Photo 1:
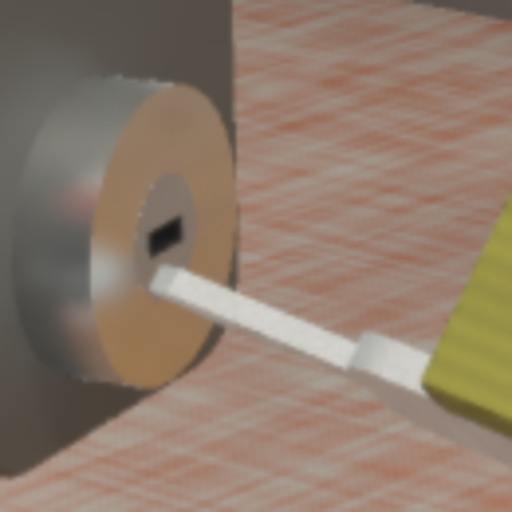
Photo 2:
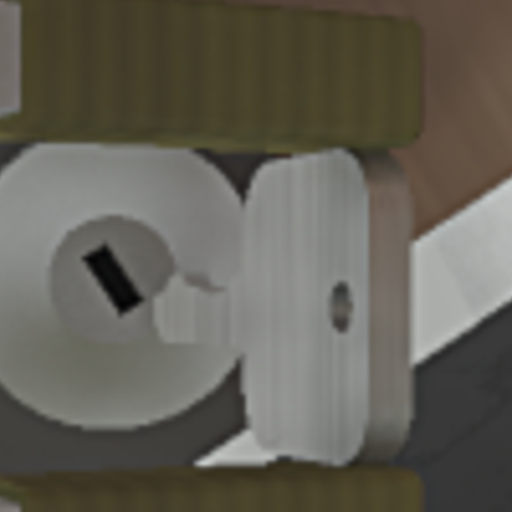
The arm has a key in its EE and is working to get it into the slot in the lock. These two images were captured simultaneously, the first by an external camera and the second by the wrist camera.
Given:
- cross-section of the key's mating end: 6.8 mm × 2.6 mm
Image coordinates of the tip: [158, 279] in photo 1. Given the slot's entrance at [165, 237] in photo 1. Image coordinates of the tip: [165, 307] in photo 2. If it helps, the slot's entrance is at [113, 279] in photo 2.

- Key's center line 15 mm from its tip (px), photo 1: [288, 334]
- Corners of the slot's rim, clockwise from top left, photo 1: [147, 232], [181, 213], [182, 241], [148, 260]
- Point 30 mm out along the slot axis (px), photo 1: [437, 273]
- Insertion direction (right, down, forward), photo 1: [-0.88, -0.15, 0.45]
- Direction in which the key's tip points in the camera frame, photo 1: [-0.85, -0.38, 0.38]
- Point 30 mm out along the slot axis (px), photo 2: [146, 312]
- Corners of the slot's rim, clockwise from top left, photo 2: [81, 257], [106, 242], [144, 301], [120, 316]
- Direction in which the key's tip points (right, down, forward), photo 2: [-0.47, 0.00, 0.88]
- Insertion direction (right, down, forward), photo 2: [-0.26, -0.11, 0.96]
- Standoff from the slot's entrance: 1.9 mm
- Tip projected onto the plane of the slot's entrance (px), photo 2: [163, 305]
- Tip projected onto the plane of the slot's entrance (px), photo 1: [142, 277]
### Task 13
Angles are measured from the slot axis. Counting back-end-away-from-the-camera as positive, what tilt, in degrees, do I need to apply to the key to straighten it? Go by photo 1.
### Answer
-3 degrees
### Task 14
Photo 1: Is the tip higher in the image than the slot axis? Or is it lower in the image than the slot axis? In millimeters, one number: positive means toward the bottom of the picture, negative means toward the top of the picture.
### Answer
4.2
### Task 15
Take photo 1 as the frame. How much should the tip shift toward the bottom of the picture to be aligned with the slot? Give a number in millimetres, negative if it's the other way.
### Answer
-4.2
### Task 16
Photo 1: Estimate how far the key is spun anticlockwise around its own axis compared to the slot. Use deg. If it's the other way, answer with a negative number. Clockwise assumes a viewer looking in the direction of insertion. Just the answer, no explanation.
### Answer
-34
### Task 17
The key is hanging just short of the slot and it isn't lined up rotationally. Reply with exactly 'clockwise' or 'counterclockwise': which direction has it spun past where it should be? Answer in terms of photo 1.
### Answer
clockwise
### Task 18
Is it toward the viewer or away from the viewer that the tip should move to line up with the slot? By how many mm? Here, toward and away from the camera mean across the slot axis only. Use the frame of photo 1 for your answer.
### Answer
Away, 3.7 mm
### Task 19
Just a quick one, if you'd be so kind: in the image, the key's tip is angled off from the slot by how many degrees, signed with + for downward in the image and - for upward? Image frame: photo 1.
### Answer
-14°
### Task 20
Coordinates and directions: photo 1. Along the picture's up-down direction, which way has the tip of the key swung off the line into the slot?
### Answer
Upward
